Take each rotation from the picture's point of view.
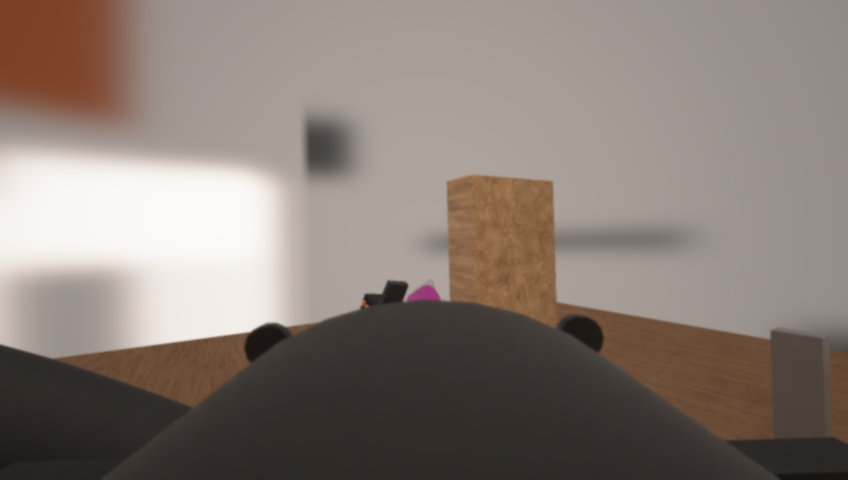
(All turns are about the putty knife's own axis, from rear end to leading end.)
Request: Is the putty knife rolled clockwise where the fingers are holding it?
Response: no
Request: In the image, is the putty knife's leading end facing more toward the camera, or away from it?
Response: away
